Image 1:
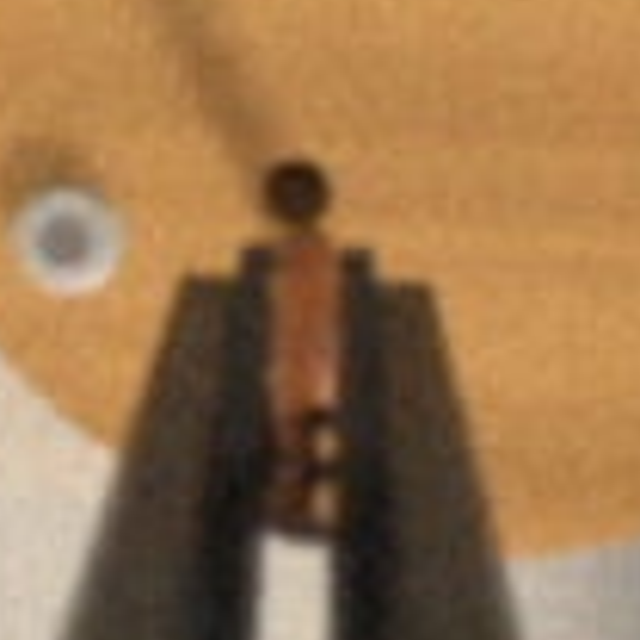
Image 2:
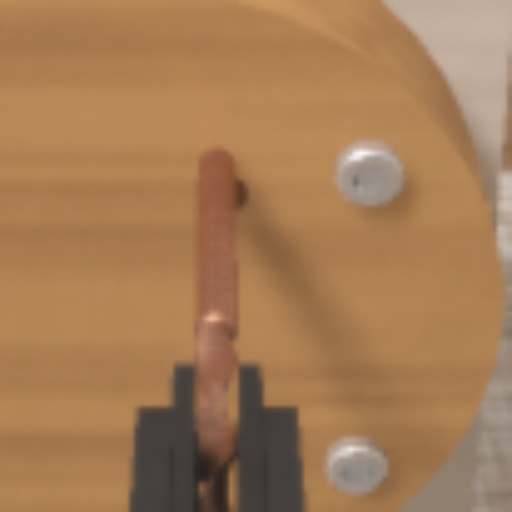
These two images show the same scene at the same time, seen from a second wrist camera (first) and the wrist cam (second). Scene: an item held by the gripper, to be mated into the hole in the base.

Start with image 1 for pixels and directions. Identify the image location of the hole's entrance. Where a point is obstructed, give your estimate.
[296, 192]
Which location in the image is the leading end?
[308, 256]
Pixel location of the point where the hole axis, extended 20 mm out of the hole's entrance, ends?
[291, 277]
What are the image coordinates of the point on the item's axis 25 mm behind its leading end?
[304, 365]
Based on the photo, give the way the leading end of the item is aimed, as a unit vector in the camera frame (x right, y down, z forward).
[-0.02, -0.12, 0.99]
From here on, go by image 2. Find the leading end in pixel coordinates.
[216, 162]
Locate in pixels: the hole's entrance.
[225, 194]
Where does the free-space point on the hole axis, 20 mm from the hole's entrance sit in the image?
[226, 339]
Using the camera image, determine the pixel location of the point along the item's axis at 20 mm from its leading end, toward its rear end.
[216, 309]
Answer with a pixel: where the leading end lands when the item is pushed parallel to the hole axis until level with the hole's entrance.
[216, 161]
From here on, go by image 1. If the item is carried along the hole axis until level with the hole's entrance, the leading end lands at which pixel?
[308, 255]
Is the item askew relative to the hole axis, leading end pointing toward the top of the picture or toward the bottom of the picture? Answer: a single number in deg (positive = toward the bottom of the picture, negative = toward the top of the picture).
+1
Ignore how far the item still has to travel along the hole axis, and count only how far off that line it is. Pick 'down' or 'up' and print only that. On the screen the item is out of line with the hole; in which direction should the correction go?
up
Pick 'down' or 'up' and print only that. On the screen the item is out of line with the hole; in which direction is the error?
down
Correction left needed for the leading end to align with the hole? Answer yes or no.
yes
